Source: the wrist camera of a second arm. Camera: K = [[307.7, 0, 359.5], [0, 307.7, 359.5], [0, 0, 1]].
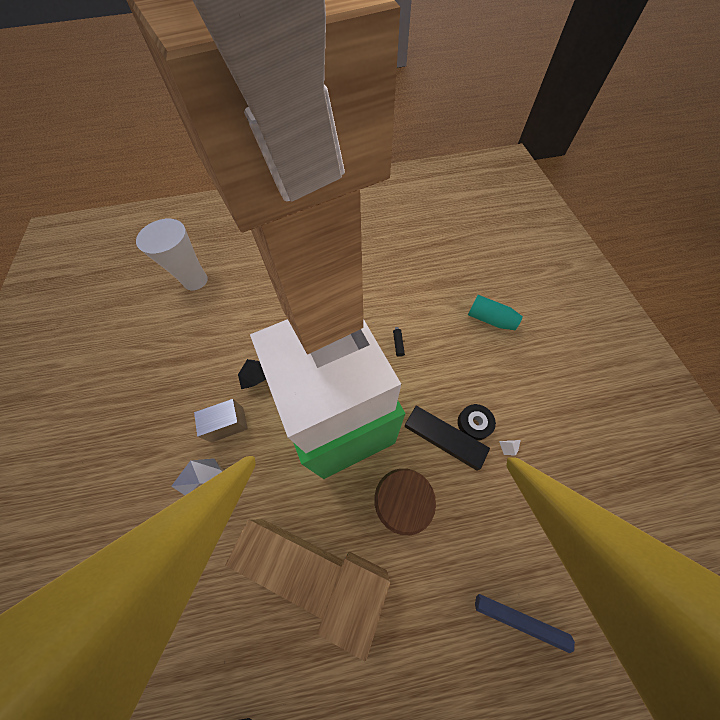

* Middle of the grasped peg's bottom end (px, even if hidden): (322,319)
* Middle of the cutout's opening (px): (332,334)
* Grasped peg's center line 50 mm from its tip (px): (309,263)
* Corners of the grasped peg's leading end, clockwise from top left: (285,311), (334,289), (361,328), (308,353)
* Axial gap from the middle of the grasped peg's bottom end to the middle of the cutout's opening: 21.6 mm
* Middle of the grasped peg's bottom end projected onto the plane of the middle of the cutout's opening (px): (326,336)
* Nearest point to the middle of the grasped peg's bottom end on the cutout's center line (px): (328,317)
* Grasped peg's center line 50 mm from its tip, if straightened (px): (308,266)
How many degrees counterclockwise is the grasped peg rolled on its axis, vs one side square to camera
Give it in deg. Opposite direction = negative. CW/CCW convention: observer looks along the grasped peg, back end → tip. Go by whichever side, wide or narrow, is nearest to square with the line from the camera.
16
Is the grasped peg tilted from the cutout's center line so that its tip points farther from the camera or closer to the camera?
Closer
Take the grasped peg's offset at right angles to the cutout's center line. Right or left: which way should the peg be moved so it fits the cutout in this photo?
right
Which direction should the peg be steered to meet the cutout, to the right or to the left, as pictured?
It should be steered to the right.
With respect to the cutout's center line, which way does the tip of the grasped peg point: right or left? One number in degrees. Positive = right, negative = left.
-1
